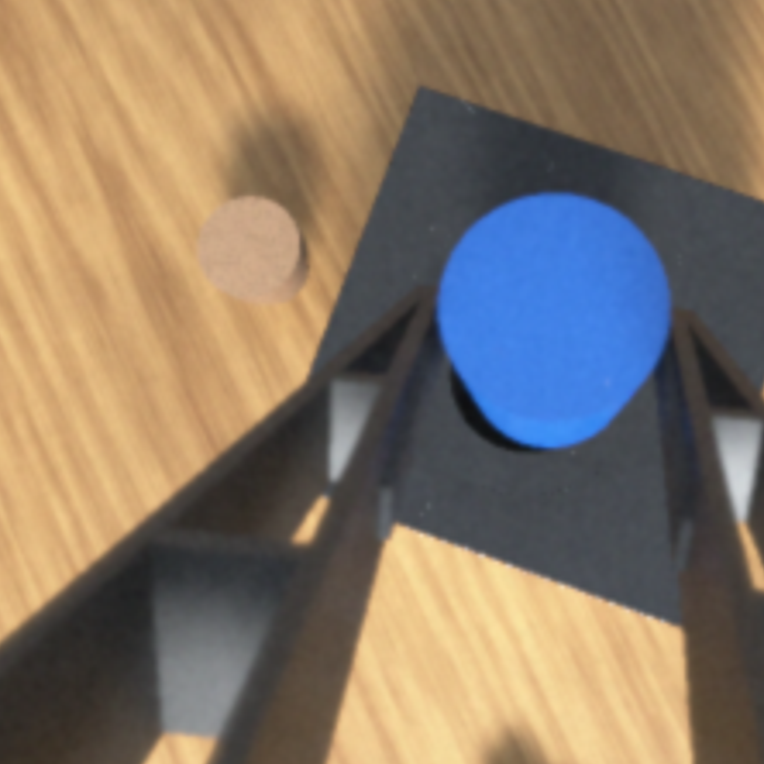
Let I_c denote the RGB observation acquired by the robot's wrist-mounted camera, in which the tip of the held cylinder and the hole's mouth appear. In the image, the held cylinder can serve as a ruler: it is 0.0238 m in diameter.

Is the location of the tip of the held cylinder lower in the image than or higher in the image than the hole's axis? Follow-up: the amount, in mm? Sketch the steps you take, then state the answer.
Tip at [549, 365], hole at [526, 375]
Gap along the axis ≈ 9.3 mm
Pushed straight in, it lands at [549, 373]
Its miss has a component of 2.0 px up in the image
Scale that way ≈ 6.43 px/mm
Offset = 2.0 / 6.43 = 0.3 mm
Answer: Higher, 0.3 mm
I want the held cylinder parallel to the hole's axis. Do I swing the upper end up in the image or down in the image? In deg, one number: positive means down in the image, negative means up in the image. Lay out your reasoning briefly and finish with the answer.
Tip at [549, 365]
50 mm back along its center line: [553, 307]
If it were straight, that would be at [555, 307]
The difference has a component of 0.1 px up in the image
At about 9.54 px/mm, that's 0.1 / 9.54 = 0.0 mm
Its upper end leans asin(0.0 / 50) = 0° that way
Answer: 0
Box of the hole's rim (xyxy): [449, 299, 604, 452]
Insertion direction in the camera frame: [0.03, 0.15, 0.99]
